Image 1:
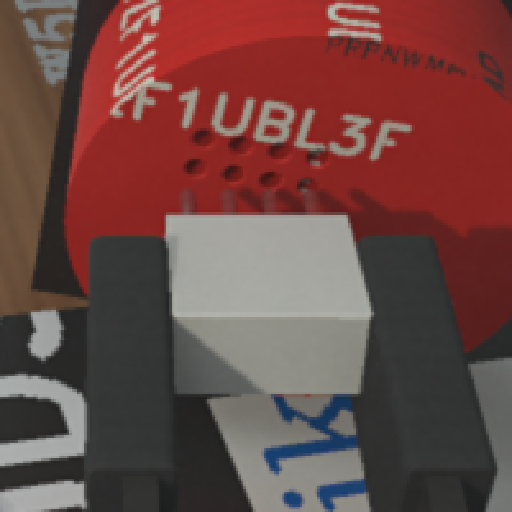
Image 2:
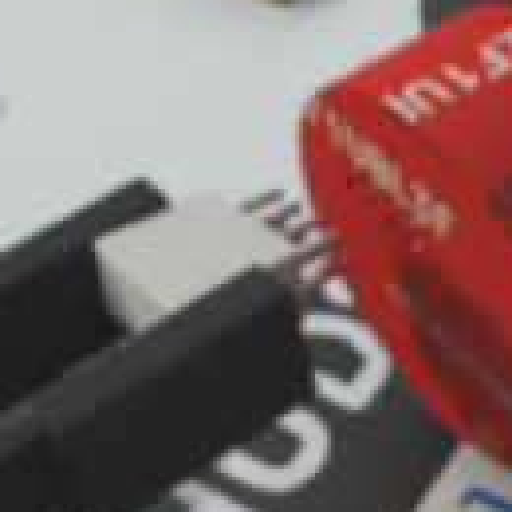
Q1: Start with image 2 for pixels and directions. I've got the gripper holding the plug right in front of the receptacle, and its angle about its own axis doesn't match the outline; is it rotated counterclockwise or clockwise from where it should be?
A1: It's rotated 9.0° counterclockwise from where it should be.

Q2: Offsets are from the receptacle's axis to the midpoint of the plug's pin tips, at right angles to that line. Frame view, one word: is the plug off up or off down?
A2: up

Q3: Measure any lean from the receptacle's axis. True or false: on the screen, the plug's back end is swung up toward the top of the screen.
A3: True

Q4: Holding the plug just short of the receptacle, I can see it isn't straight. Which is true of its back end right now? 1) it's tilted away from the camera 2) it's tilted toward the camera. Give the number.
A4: 2

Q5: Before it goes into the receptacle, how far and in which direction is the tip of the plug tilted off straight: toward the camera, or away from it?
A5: 9.3° away from the camera
